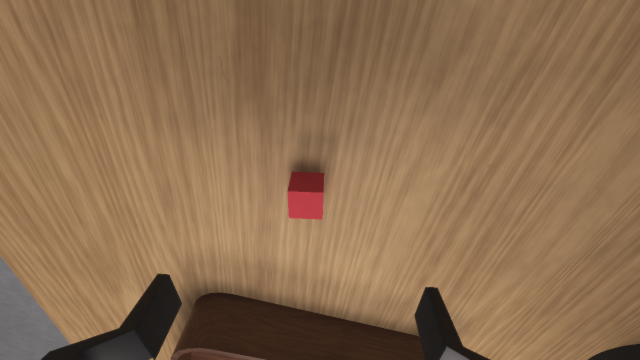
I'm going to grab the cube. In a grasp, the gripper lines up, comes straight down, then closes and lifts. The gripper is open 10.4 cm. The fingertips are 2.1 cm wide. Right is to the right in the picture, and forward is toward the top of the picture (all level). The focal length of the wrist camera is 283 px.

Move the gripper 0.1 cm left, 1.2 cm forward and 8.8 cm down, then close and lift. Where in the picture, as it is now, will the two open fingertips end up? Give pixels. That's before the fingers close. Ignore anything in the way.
(229, 160) and (387, 167)

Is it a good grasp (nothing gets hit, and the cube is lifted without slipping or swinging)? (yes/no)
no
